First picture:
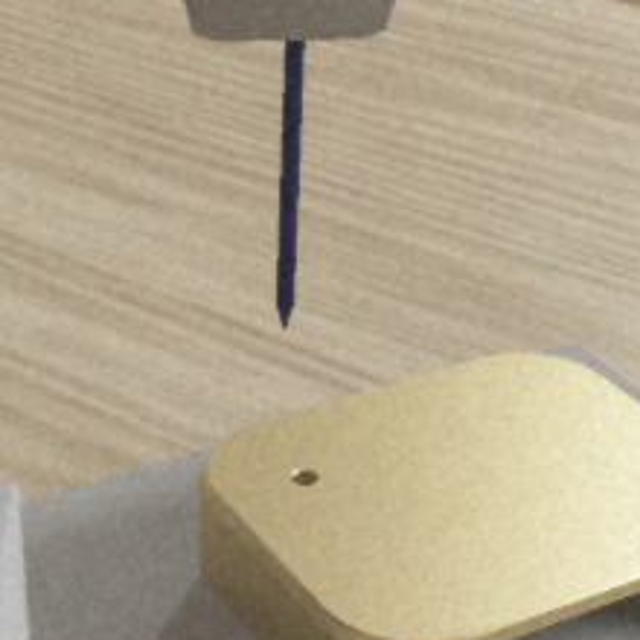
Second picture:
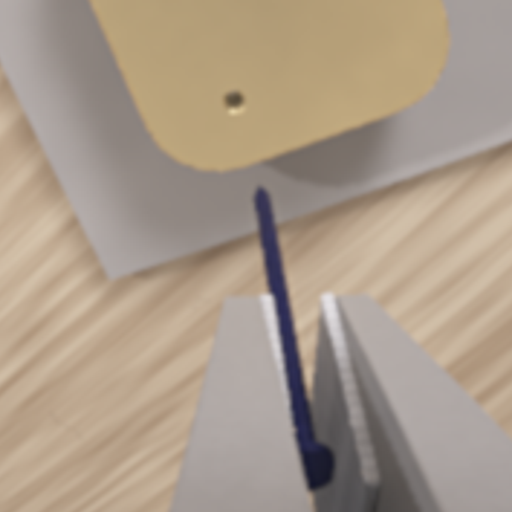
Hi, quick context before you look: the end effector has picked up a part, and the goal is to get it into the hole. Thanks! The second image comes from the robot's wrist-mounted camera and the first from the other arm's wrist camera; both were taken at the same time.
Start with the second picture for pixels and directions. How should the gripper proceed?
Shift the part 1 mm to the left and 3 mm nearer to the camera. Then push it straight in.
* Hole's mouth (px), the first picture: (304, 477)
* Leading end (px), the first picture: (284, 329)
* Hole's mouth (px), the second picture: (234, 101)
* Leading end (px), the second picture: (259, 186)
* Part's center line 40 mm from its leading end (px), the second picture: (297, 404)
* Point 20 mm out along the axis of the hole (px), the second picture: (245, 165)
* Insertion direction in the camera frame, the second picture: [-0.01, -0.42, 0.91]
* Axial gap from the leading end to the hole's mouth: 20 mm
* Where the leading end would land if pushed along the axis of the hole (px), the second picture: (247, 120)
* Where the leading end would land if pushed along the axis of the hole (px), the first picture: (281, 488)
